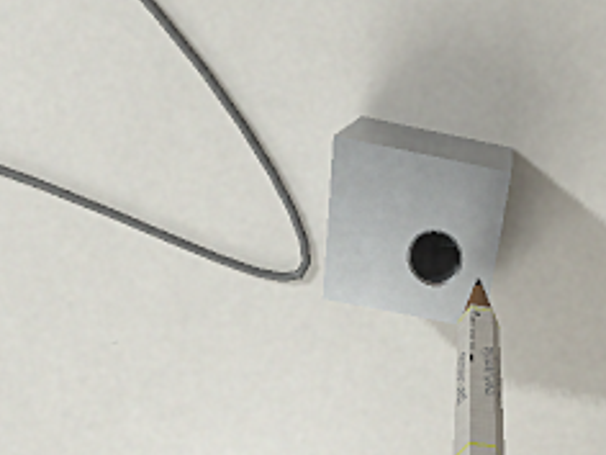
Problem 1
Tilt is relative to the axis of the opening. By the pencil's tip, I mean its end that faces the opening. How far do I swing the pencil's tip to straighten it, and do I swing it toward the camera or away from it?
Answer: 8°, away from the camera
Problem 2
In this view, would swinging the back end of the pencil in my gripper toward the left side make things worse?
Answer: No
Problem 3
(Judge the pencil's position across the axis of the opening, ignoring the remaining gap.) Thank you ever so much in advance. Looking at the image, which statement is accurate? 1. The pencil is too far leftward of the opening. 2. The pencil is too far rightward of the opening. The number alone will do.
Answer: 2
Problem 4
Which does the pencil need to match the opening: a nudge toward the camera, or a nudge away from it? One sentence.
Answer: It needs a nudge toward the camera.
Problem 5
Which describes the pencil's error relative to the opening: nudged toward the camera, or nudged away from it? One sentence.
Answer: It's nudged away from the camera.
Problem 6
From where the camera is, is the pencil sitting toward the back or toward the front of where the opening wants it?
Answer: back
